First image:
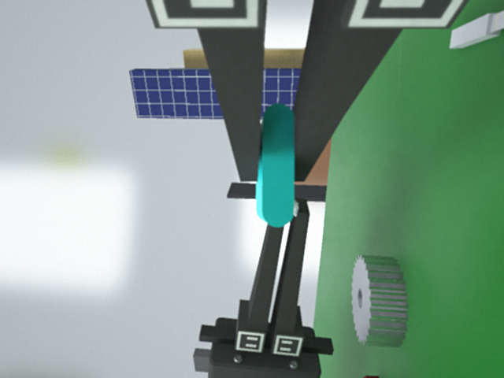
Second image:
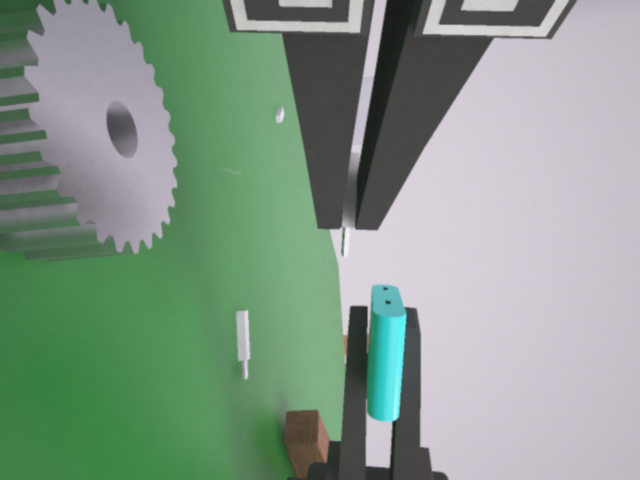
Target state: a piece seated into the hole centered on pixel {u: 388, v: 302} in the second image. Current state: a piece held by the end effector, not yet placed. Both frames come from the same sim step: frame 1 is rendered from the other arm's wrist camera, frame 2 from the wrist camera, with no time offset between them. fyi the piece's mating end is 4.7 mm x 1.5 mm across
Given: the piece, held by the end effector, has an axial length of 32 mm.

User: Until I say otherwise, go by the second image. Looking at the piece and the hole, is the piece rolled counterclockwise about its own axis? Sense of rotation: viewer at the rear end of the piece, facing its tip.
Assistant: yes
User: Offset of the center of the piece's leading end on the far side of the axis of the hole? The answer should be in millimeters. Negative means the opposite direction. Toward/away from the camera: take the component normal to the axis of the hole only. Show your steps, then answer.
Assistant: Tip at (344, 256), hole at (388, 302)
Gap along the axis ≈ 17.0 mm
Pushed straight in, it lands at (341, 309)
Its miss has a component of 10.6 px closer to the camera
Scale that way ≈ 0.91 px/mm
Offset = 10.6 / 0.91 = 11.6 mm
Answer: -11.6
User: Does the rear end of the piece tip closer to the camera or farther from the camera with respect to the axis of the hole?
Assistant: farther
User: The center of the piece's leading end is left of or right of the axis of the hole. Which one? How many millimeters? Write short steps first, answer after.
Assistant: Tip at (344, 256), hole at (388, 302)
Gap along the axis ≈ 17.0 mm
Pushed straight in, it lands at (341, 309)
Its miss has a component of 45.7 px left
Scale that way ≈ 3.09 px/mm
Offset = 45.7 / 3.09 = 14.8 mm
Answer: left, 14.8 mm
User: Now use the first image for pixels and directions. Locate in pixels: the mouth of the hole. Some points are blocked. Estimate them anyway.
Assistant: (268, 185)
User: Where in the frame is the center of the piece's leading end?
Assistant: (296, 212)
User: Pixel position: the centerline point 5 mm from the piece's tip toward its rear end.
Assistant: (294, 209)
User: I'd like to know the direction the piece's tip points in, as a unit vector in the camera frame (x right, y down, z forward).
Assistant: [0.05, 0.14, -0.99]
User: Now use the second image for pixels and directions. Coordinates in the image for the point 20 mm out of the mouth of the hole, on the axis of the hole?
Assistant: (392, 243)
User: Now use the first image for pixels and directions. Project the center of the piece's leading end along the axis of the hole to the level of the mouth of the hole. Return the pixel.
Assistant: (303, 212)
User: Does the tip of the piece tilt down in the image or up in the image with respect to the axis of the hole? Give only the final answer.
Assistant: down
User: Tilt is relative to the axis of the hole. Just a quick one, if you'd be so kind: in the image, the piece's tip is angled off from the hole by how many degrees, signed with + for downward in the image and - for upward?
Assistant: +11°
